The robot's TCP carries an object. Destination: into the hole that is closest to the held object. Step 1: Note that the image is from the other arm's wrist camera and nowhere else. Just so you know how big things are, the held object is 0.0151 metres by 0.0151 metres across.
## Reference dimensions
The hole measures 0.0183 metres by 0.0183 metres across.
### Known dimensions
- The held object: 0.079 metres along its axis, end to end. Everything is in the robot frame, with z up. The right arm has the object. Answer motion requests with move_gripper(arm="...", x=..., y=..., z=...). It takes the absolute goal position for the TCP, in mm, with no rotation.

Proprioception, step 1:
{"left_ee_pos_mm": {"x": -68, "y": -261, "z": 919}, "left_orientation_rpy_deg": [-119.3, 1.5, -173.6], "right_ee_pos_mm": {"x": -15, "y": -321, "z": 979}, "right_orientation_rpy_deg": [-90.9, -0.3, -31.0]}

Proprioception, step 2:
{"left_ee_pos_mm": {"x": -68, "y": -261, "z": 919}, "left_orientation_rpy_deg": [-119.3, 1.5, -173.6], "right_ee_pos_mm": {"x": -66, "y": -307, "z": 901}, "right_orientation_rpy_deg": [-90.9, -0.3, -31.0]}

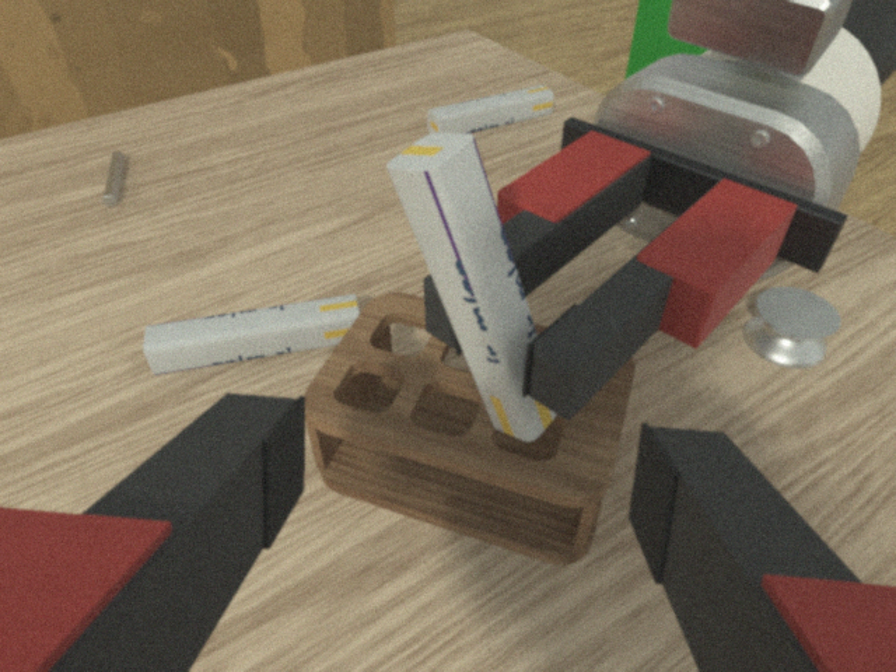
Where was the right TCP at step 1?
{"x": -15, "y": -321, "z": 979}

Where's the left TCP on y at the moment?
-261

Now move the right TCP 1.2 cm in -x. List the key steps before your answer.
Now at {"x": -66, "y": -307, "z": 901}
Move by {"x": -12, "y": 0, "z": 0}
x: -66 - 12 = -78
y: -307 + 0 = -307
z: 901 + 0 = 901
=> move_gripper(arm="right", x=-78, y=-307, z=901)
